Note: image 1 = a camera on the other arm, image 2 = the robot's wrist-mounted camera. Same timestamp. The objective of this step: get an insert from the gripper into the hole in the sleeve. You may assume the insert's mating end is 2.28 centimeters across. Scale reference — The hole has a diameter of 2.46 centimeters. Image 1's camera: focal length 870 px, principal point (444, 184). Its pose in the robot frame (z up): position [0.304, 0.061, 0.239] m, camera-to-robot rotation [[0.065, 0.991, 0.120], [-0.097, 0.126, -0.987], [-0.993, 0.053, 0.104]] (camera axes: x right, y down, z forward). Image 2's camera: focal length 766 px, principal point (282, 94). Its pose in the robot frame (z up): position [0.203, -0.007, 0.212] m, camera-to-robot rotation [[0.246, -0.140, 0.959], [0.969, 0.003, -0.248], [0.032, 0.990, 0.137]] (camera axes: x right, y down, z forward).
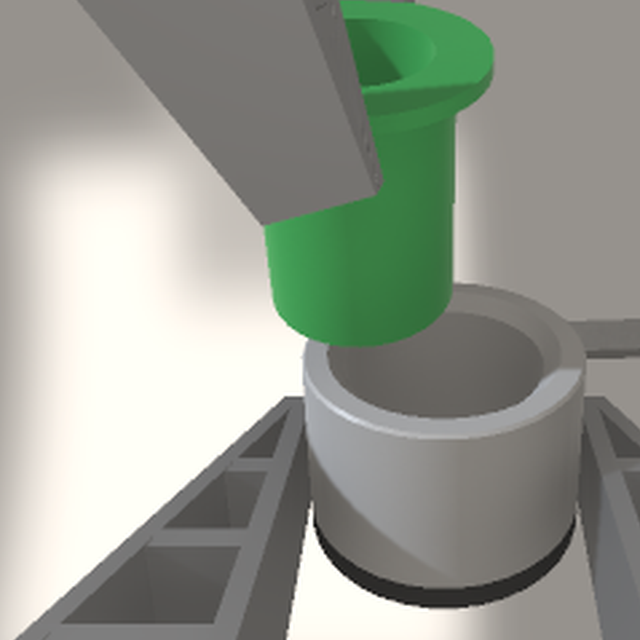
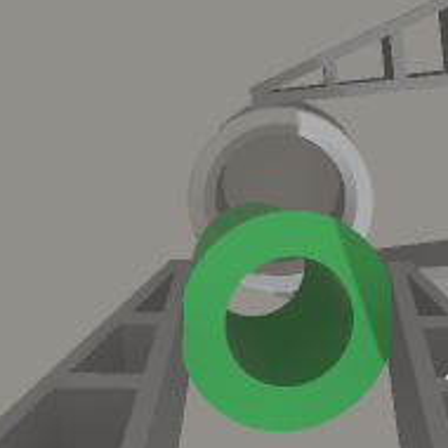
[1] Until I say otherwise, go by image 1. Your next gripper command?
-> Tilt the insert's rear end 11 degrees away from the camera, pivoting on its leading end. Move the insert 0.99 cm right and 0.62 cm towards the camera. Then slide it straight in.

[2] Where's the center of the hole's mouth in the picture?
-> (444, 347)

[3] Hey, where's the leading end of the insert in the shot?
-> (363, 284)

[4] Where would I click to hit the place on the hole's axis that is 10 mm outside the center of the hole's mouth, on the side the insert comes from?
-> (444, 274)

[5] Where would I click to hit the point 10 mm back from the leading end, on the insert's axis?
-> (359, 220)

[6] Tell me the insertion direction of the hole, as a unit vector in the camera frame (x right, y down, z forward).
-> [0.00, 0.93, 0.36]

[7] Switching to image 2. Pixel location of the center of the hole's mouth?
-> (280, 200)

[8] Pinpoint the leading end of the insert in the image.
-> (255, 265)

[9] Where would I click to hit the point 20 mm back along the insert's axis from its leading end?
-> (274, 297)

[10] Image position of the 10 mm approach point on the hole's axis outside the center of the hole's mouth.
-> (280, 211)

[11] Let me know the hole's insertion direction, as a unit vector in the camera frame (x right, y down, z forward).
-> [0.00, -0.05, 1.00]

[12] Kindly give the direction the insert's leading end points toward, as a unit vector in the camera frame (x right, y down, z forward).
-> [-0.19, -0.02, 0.98]

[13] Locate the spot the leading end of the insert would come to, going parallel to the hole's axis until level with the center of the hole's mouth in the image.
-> (256, 257)

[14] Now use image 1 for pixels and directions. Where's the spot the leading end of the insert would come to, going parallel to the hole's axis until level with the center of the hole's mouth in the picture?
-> (365, 323)
